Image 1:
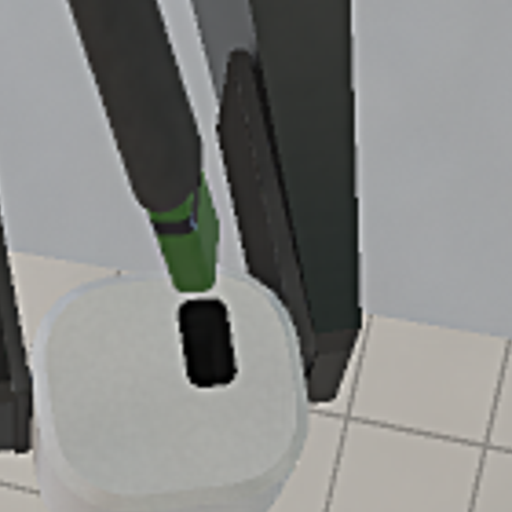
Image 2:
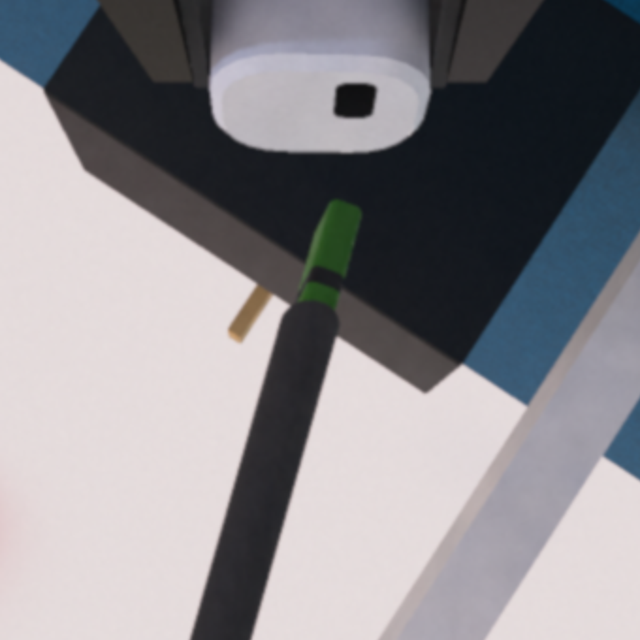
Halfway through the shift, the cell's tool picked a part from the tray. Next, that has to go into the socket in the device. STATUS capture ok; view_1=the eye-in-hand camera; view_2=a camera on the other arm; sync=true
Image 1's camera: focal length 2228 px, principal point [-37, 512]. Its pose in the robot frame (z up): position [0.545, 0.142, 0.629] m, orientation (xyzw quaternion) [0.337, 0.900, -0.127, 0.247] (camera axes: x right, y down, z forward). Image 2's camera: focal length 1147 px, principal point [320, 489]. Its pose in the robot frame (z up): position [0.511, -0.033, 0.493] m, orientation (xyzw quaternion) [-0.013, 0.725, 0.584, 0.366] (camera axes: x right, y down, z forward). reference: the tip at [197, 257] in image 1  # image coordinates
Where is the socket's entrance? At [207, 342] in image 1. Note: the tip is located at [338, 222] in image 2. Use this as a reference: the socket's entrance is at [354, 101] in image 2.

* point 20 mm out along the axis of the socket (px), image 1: [231, 264]
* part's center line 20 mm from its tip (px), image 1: [148, 110]
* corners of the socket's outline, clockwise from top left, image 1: [175, 301], [225, 295], [239, 383], [188, 389]
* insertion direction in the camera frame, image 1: [0.01, 0.24, 0.97]
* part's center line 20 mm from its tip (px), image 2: [293, 381]
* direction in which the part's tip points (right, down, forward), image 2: [0.23, -0.88, 0.41]
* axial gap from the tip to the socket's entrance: 15.0 mm
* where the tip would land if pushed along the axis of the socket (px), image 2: [338, 88]
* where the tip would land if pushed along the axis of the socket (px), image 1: [181, 315]

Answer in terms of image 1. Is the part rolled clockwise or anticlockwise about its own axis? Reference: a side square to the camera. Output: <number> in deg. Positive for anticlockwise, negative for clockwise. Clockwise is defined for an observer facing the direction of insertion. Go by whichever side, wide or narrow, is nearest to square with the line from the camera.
-19

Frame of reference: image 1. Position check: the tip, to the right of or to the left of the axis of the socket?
left

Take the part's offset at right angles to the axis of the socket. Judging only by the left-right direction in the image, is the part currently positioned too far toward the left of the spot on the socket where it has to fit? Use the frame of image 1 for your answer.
Yes

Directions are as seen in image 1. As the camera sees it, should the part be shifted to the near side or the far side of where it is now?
the near side

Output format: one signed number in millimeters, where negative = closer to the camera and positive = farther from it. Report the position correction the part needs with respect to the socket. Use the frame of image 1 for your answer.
-1.8

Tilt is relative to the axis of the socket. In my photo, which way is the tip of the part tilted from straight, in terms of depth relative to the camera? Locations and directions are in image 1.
Toward the camera

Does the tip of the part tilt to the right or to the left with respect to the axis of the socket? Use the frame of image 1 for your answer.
right

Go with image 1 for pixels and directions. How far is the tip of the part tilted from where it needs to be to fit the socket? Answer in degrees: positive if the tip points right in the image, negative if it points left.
+19°

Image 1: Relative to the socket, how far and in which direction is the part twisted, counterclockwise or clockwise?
It's twisted 12° clockwise.

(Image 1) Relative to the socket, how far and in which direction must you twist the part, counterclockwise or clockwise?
Twist it 12° counterclockwise.
